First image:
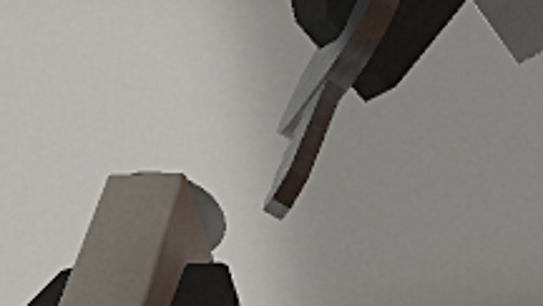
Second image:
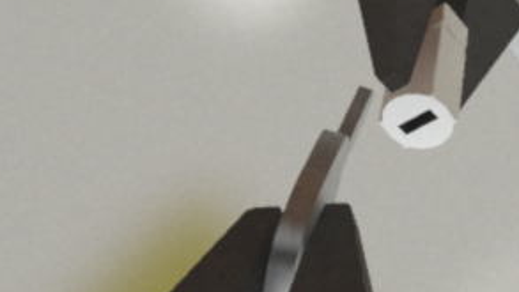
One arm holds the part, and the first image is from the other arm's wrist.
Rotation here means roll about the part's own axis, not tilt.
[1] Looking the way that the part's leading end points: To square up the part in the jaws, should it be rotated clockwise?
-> No
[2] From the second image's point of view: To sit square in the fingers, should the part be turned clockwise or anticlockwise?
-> Anticlockwise
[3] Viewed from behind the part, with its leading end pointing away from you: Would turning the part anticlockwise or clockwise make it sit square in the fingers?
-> Anticlockwise
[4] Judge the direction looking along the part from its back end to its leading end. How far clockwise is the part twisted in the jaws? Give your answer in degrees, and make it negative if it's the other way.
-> 24
